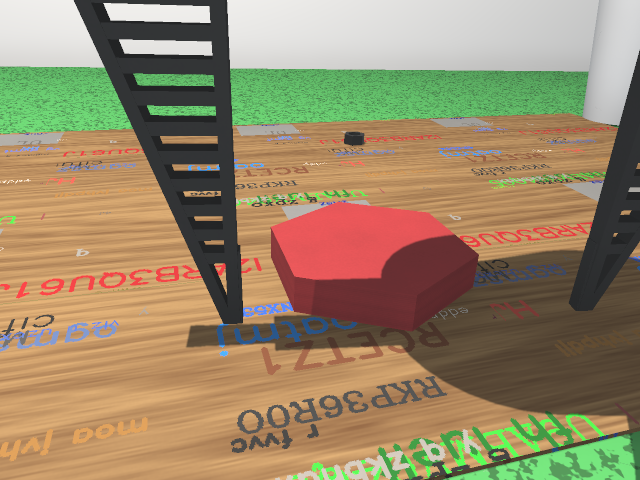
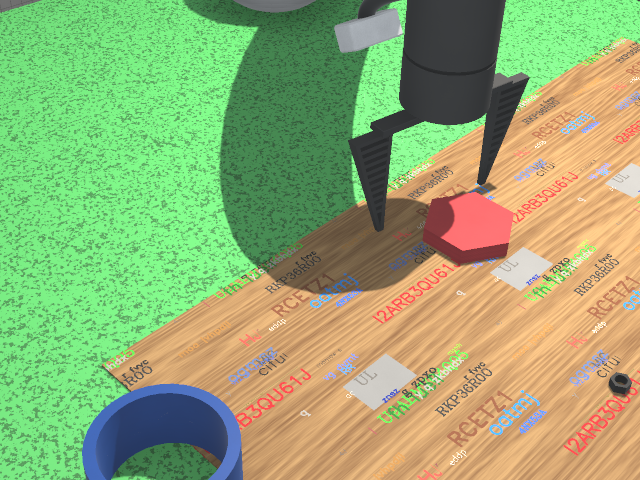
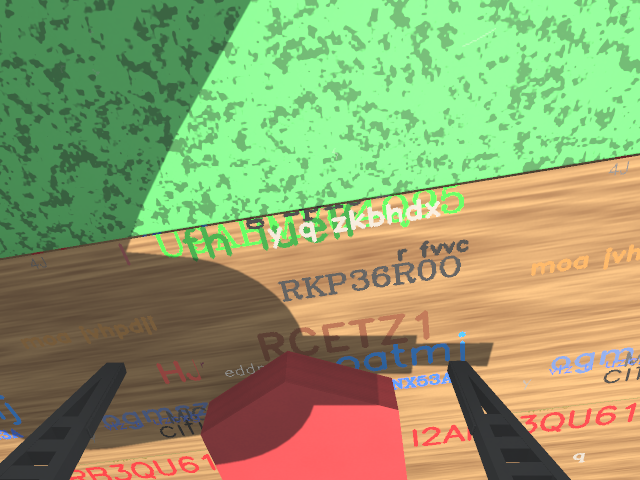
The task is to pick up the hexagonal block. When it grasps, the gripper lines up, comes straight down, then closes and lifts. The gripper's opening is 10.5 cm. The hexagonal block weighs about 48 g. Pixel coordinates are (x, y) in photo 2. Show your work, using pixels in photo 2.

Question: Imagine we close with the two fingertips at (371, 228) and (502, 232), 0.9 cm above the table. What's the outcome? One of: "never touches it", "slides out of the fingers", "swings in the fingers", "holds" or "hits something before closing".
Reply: Way in: a finger hits the hexagonal block at (502, 227).
Answer: hits something before closing
